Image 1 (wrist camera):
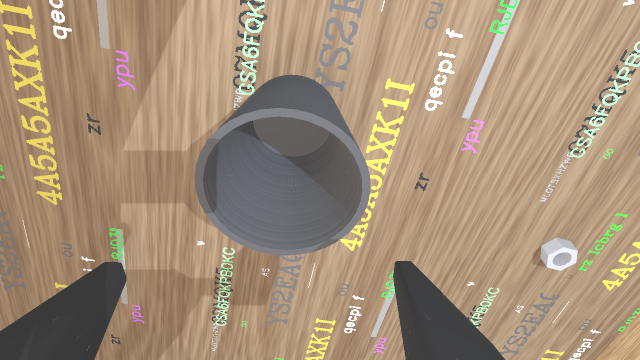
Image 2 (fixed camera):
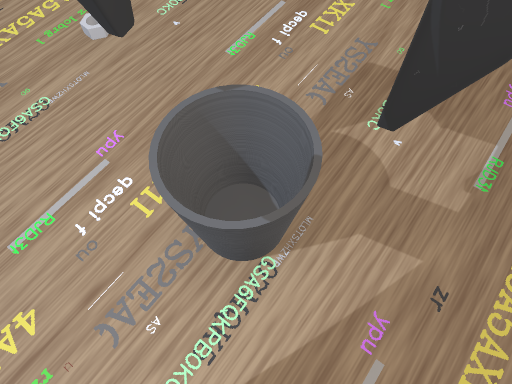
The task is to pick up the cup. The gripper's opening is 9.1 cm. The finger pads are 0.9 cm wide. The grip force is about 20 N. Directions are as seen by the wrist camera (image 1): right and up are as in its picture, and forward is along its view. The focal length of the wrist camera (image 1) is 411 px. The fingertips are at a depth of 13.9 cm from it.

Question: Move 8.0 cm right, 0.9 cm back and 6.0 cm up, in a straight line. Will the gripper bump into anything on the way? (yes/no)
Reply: no

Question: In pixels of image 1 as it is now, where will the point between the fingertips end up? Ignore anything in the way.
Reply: (508, 85)

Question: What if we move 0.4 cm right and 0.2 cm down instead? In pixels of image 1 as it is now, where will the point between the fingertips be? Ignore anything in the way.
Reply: (271, 275)

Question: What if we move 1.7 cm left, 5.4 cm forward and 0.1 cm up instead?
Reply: (239, 243)

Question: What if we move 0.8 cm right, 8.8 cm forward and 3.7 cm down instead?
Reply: (296, 301)

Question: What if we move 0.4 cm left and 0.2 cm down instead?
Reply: (248, 275)
